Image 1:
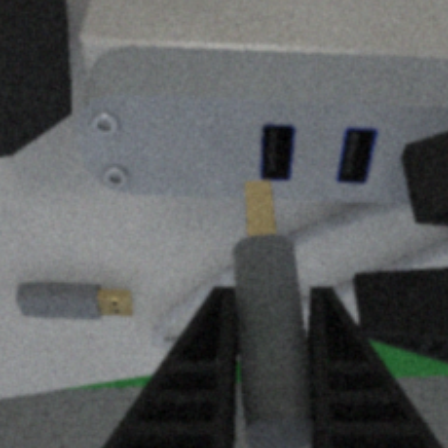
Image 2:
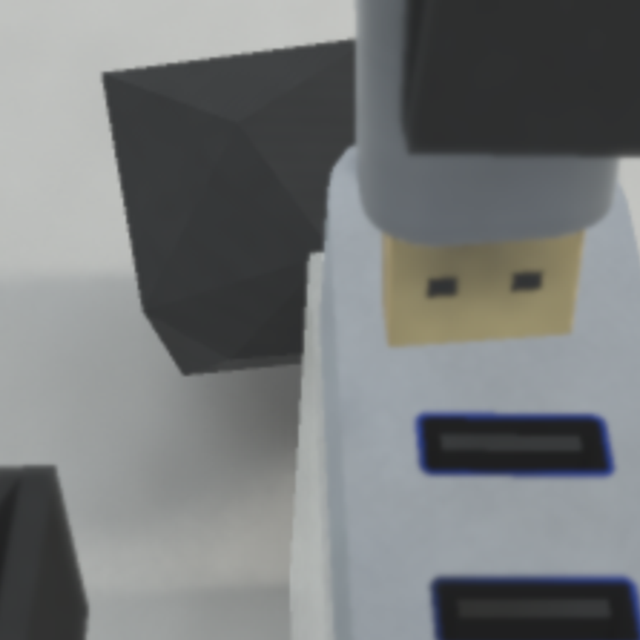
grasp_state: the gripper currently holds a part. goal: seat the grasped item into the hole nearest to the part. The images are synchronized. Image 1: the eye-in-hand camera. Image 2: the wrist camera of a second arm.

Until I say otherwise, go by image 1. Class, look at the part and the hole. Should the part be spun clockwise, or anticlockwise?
clockwise

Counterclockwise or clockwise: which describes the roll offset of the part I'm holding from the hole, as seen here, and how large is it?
Counterclockwise, 3°.

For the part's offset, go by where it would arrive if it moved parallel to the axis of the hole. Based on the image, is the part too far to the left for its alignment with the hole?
Yes

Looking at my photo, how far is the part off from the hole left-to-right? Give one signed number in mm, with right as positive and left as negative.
-3.3 mm

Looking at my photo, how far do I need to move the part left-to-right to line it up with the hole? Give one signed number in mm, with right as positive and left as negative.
+3.3 mm

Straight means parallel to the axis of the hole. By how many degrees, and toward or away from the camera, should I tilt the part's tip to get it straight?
5 degrees, away from the camera.

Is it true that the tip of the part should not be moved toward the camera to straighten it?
Yes

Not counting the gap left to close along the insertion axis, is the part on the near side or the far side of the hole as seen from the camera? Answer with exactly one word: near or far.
far

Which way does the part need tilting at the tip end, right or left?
Right
